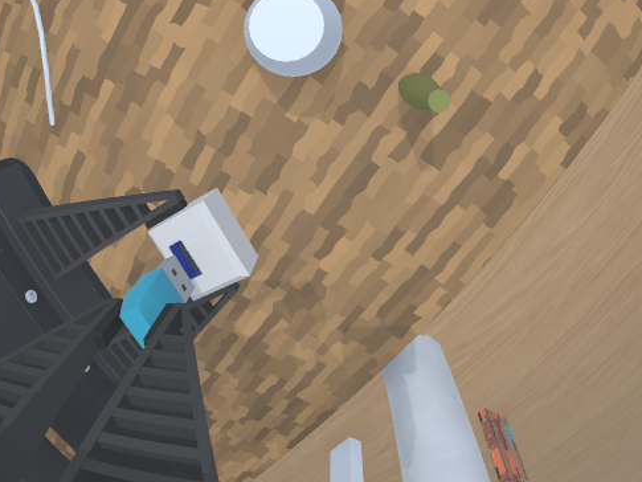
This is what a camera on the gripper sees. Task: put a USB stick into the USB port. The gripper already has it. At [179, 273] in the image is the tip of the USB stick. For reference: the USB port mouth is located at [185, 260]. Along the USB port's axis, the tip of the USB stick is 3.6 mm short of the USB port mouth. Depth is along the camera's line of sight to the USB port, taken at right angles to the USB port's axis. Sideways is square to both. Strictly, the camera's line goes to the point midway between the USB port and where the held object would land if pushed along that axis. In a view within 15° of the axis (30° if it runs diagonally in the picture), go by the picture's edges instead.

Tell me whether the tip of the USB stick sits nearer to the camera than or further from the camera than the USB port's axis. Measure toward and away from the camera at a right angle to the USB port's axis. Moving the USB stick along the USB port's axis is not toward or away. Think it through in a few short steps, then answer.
Tip at [179, 273], USB port at [185, 260]
Gap along the axis ≈ 3.6 mm
Pushed straight in, it lands at [183, 268]
Its miss has a component of 7.4 px further from the camera
Scale that way ≈ 2.68 px/mm
Offset = 7.4 / 2.68 = 2.8 mm
Answer: Further
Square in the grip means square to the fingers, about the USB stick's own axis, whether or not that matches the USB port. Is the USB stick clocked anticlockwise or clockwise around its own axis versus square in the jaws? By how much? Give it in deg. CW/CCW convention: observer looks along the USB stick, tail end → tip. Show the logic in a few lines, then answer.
Across its tip, its midline runs from [169, 257] to [189, 289]
Square in the fingers, that would run from [177, 255] to [181, 291]
So it's rolled about 27° anticlockwise
Answer: 27 deg anticlockwise
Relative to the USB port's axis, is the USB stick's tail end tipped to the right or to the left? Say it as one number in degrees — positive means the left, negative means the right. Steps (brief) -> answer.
Tip at [179, 273]
20 mm back along its center line: [155, 308]
If it were straight, that would be at [153, 309]
The difference has a component of 1.2 px to the right
At about 3.82 px/mm, that's 1.2 / 3.82 = 0.3 mm
Its tail end leans asin(0.3 / 20) = 1° that way, so its tip points to the left
Answer: -1
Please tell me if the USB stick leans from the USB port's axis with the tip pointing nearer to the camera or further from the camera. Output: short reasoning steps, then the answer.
Tip at [179, 273]
20 mm back along its center line: [155, 308]
If it were straight, that would be at [153, 309]
The difference has a component of 1.8 px nearer to the camera
At about 2.82 px/mm, that's 1.8 / 2.82 = 0.6 mm
Its tail end leans asin(0.6 / 20) = 2° that way, so its tip points further from the camera
Answer: Further
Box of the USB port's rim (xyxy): [168, 240, 202, 279]
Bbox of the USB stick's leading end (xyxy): [163, 254, 195, 292]
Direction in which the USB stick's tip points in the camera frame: [0.04, -0.40, 0.92]
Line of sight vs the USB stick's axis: 34 deg
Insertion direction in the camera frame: [0.07, -0.41, 0.91]
